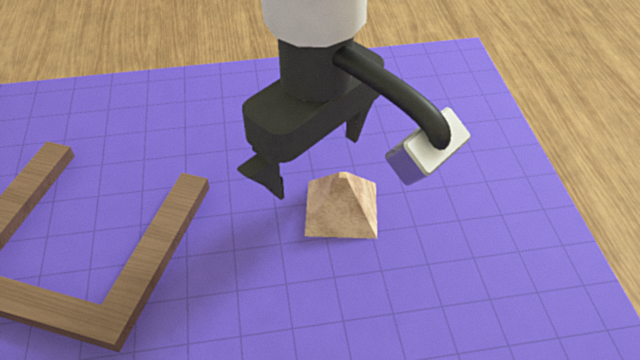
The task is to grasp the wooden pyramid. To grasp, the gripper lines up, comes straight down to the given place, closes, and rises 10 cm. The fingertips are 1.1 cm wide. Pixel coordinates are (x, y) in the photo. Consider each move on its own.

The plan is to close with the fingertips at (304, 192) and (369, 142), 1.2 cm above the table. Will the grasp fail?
Yes.

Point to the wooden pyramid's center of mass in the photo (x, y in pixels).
(341, 199)

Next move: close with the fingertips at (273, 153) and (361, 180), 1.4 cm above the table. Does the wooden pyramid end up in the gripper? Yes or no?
No
